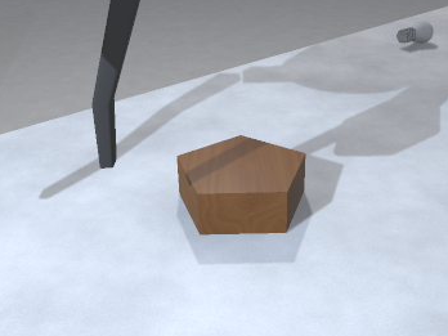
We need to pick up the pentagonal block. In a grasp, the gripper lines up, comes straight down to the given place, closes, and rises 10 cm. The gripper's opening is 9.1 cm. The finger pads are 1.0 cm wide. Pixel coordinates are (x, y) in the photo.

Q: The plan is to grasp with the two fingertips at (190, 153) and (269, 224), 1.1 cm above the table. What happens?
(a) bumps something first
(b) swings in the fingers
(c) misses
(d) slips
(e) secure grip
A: e
